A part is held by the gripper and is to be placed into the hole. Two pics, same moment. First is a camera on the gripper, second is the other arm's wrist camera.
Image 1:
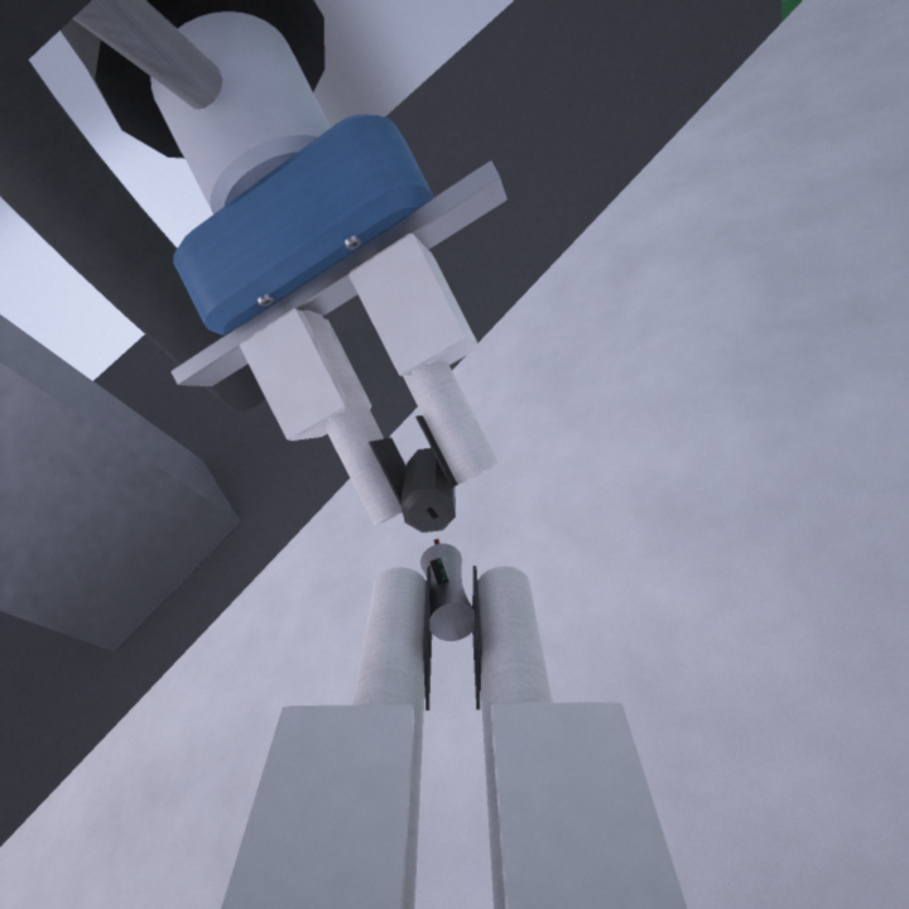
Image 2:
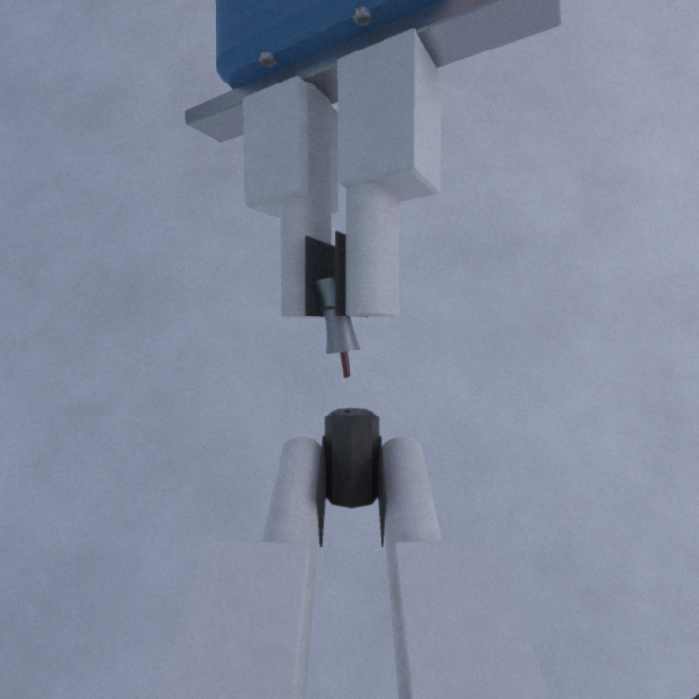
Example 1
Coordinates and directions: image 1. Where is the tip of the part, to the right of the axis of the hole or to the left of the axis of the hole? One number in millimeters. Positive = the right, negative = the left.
1.9
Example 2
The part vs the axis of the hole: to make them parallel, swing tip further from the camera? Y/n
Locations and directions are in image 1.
no
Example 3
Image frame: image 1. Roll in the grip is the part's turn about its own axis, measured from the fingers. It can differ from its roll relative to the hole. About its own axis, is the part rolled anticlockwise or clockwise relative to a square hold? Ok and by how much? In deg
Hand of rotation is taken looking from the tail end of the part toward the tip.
Hard to tell from this view: probably between 0.0° and 29.0° anticlockwise. A closer look or another angle would help.
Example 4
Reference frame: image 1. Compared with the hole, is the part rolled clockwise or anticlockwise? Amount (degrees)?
Hard to tell from this view: probably between 31.0° clockwise and 2.0° clockwise. A closer look or another angle would help.
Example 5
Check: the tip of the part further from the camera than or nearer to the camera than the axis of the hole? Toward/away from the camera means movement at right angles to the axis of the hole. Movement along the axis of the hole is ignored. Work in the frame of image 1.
further
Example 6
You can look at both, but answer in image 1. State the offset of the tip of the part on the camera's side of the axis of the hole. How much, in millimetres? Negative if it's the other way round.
-3.0
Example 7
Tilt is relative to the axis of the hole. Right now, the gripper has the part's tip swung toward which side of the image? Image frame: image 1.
Left
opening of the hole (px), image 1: [432, 513]
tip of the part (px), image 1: [437, 543]
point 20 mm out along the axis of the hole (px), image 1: [430, 556]
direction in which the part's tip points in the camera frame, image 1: [-0.15, -0.43, 0.89]
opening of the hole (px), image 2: [347, 411]
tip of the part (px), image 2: [347, 376]
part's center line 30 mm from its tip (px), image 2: [333, 286]
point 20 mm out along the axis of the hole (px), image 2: [347, 349]
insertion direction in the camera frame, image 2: [0.00, 1.00, 0.05]
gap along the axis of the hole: 10.7 mm
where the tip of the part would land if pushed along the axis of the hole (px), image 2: [347, 409]
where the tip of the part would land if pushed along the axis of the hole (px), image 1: [438, 521]
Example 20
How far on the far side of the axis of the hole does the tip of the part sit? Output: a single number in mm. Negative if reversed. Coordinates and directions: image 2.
3.6
